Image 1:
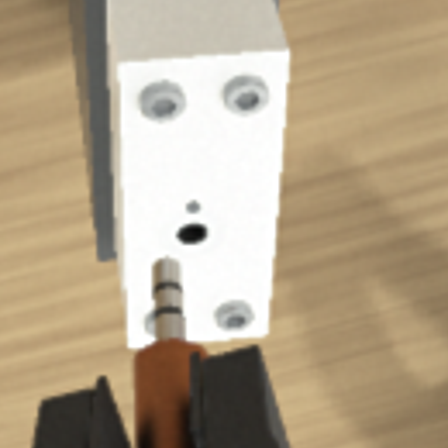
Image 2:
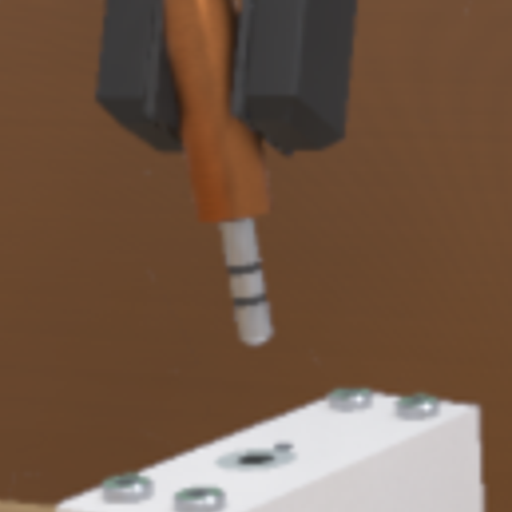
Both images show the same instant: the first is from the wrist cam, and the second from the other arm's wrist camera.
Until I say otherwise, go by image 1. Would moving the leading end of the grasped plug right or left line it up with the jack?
Right
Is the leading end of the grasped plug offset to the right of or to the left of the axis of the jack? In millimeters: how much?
Left, 3.7 mm
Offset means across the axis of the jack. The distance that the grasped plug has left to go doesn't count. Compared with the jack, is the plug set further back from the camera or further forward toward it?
Further forward
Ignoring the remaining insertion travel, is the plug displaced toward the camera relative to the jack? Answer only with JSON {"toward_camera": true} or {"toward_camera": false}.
{"toward_camera": true}
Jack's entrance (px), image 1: [192, 233]
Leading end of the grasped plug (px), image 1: [166, 262]
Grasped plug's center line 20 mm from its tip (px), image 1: [173, 407]
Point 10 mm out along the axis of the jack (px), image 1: [203, 293]
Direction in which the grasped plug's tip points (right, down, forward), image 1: [-0.04, -0.69, 0.72]
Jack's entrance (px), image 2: [256, 459]
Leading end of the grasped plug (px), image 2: [256, 340]
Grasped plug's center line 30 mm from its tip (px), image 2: [208, 63]
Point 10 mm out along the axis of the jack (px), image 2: [248, 369]
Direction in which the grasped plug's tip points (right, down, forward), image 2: [0.13, 0.95, 0.30]
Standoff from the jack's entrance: 11.1 mm
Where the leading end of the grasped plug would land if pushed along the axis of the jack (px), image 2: [265, 437]
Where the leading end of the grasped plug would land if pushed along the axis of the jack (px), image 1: [155, 194]
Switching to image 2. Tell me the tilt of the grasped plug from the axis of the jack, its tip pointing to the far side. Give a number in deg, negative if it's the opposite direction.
-1
